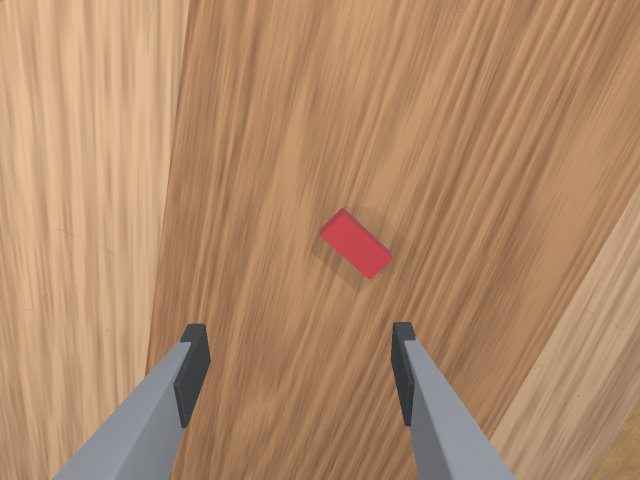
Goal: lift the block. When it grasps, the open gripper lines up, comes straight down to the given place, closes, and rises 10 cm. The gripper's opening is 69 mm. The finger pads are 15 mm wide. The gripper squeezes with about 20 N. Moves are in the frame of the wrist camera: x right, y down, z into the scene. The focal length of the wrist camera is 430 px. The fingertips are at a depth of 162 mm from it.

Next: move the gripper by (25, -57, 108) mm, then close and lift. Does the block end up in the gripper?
No.
